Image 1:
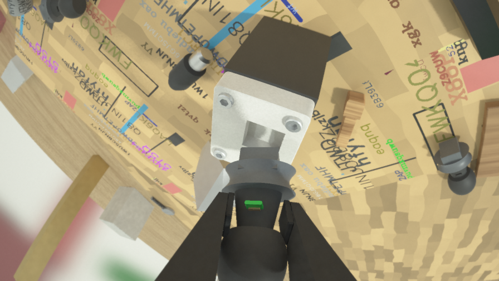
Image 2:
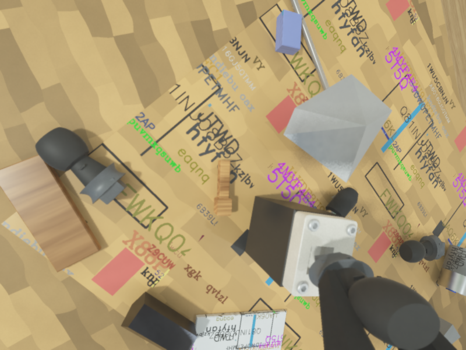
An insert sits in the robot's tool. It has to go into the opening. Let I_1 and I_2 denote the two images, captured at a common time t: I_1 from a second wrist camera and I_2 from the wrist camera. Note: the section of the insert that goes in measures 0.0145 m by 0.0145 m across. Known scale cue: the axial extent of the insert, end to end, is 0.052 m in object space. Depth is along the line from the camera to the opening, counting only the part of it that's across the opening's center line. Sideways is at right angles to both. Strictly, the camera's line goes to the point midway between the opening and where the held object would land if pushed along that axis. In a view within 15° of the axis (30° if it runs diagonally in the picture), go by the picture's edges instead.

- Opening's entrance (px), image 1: [262, 139]
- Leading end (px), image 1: [261, 157]
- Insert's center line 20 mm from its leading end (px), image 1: [257, 202]
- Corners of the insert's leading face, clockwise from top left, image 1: [241, 147], [277, 147], [279, 165], [247, 165]
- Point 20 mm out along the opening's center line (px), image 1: [246, 177]
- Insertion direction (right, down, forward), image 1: [0.32, -0.71, 0.63]
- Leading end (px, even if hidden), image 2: [328, 266]
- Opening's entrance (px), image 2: [320, 260]
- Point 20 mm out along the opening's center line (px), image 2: [348, 277]
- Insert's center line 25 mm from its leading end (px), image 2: [358, 287]
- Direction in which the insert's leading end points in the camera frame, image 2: [-0.10, 0.05, 0.99]
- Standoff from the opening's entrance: 9 mm
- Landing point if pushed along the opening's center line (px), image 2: [317, 260]
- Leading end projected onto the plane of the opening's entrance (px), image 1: [267, 141]
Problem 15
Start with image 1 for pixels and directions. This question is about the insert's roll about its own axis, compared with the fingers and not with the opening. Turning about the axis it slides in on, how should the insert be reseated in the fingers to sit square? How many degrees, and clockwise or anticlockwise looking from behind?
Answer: 16 degrees clockwise
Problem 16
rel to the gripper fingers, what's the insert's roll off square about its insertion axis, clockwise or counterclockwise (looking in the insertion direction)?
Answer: counterclockwise
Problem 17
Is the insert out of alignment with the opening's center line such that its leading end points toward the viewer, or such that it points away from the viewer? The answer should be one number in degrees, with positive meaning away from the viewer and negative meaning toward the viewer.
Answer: -3
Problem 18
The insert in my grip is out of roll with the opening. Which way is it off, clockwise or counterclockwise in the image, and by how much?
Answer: Counterclockwise, by 16°.
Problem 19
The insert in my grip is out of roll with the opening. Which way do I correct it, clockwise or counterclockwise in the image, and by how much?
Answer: Clockwise, by 16°.
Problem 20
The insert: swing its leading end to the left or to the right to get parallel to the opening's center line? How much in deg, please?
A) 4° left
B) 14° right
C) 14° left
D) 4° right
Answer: B
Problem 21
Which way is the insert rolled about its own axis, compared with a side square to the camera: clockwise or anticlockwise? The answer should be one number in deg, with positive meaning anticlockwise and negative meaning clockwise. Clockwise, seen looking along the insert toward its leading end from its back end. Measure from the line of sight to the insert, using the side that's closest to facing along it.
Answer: 9
